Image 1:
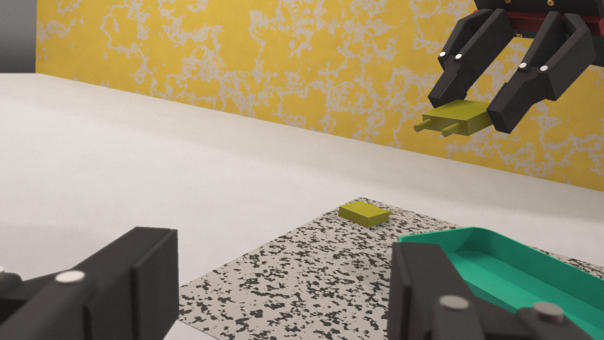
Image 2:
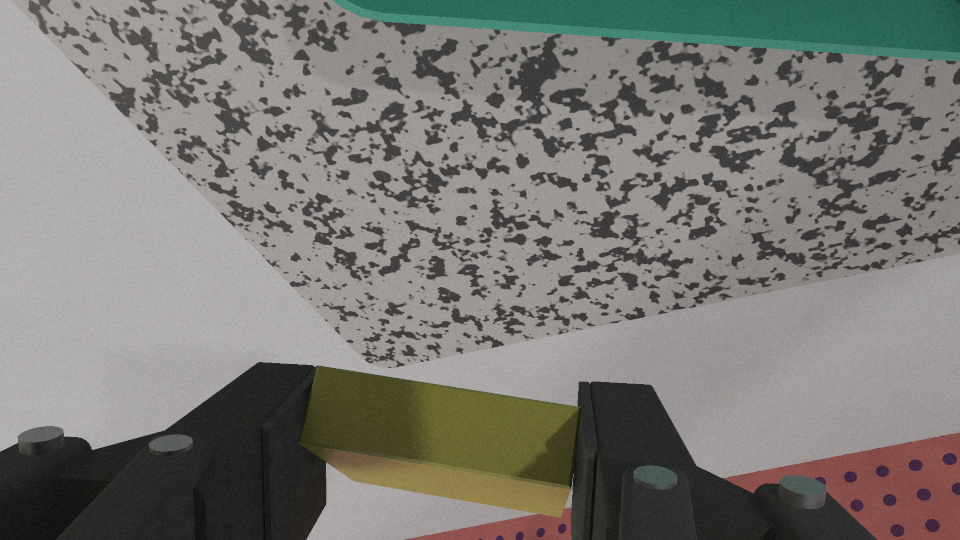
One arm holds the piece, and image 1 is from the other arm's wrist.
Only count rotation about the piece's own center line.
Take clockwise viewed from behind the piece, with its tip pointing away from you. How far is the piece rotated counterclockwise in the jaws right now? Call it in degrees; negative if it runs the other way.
-6
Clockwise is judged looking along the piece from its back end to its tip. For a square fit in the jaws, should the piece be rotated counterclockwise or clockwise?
Counterclockwise
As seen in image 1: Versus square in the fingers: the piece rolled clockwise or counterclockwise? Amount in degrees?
6° counterclockwise
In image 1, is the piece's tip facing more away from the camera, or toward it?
Toward
